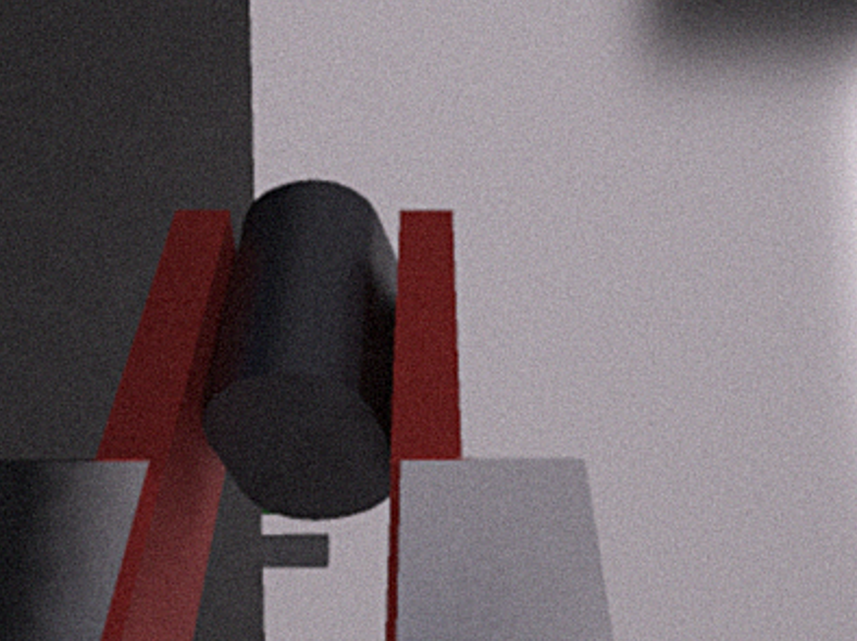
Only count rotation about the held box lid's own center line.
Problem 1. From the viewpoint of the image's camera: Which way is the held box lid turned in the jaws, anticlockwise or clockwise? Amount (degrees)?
17 degrees anticlockwise
